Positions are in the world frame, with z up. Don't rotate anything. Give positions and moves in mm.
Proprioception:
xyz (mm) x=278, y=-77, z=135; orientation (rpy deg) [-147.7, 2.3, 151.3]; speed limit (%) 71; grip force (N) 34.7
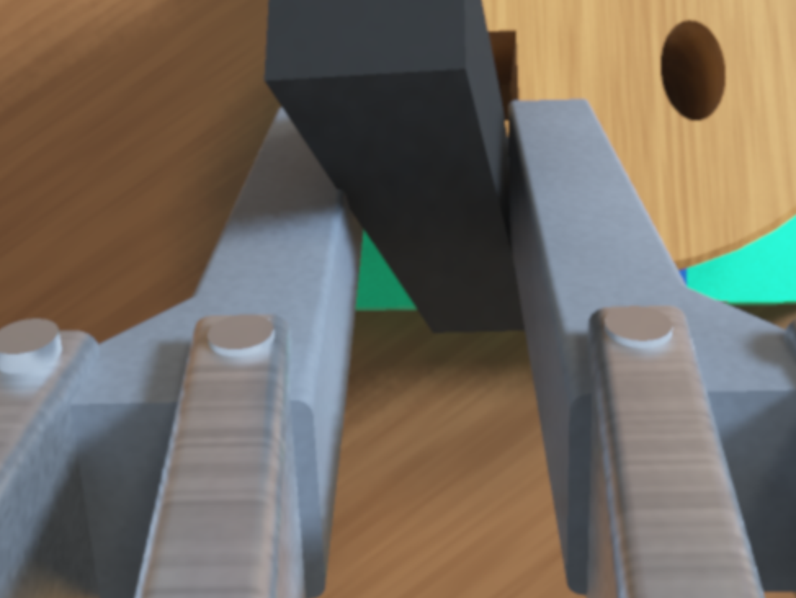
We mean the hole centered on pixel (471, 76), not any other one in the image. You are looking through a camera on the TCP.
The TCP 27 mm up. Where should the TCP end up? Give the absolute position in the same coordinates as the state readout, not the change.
x=278, y=-77, z=162

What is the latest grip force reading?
34.7 N
